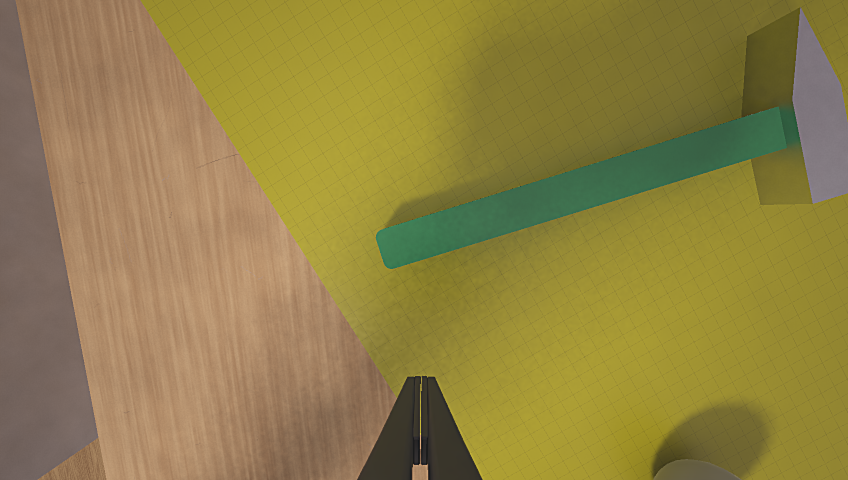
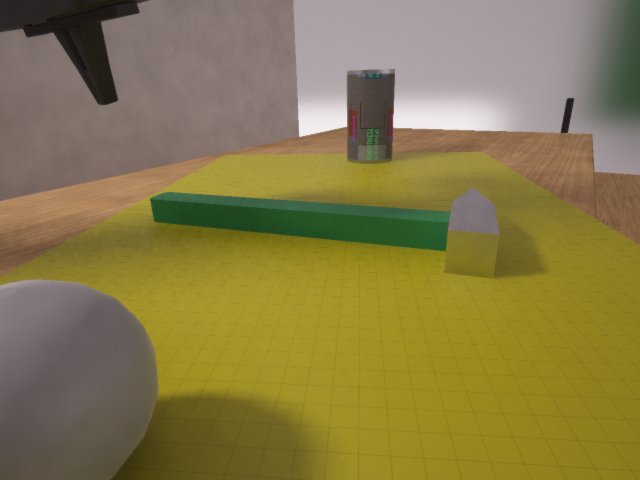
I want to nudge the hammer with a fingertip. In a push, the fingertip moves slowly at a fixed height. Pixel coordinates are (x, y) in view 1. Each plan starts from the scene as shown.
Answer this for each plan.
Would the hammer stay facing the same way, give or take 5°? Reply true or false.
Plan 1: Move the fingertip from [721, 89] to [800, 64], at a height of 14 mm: false
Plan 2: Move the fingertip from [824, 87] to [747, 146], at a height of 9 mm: true
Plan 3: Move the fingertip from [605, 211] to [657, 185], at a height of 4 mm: true
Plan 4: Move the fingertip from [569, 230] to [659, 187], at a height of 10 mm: true
